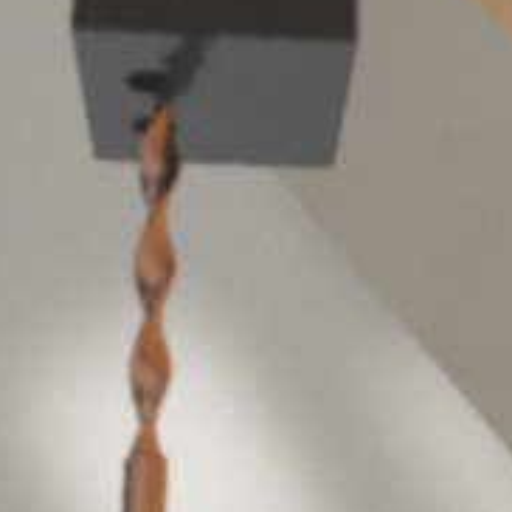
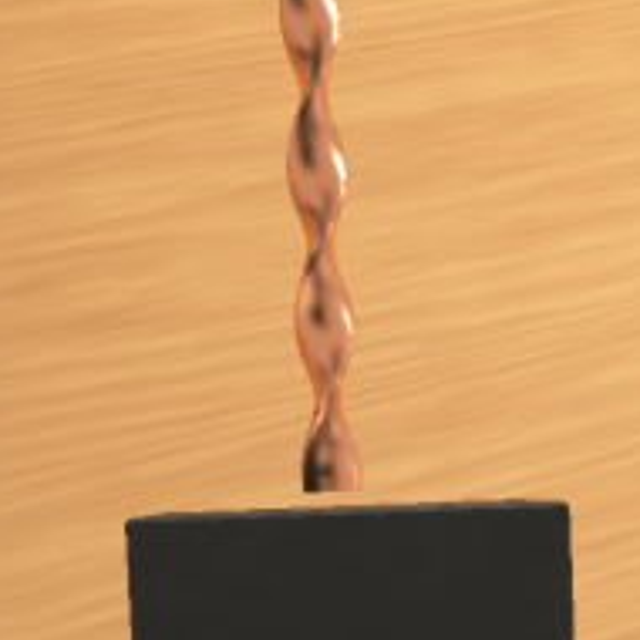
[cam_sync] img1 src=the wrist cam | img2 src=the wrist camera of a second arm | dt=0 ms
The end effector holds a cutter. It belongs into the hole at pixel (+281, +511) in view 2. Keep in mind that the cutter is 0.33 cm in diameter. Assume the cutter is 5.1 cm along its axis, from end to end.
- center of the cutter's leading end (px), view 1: [162, 110]
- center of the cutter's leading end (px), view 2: [332, 492]
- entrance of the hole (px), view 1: [150, 82]

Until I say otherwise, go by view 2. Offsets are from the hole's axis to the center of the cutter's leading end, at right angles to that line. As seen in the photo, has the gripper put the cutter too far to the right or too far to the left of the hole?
It has put it too far to the right.

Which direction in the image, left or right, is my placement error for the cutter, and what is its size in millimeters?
Right, 2.8 mm
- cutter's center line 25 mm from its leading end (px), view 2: [310, 32]
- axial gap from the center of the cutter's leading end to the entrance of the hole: 0.9 mm
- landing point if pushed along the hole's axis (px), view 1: [162, 99]

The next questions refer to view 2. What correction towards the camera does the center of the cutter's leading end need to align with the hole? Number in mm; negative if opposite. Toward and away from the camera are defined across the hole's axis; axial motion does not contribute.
+0.9

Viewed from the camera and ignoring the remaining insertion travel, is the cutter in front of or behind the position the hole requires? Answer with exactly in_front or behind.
behind
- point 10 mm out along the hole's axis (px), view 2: [272, 326]
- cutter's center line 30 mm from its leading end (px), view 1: [145, 482]
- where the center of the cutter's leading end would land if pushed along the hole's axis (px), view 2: [333, 508]

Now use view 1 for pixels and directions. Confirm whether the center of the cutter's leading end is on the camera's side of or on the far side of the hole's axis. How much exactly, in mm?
far side, 2.7 mm

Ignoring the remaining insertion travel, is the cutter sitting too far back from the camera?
Yes.
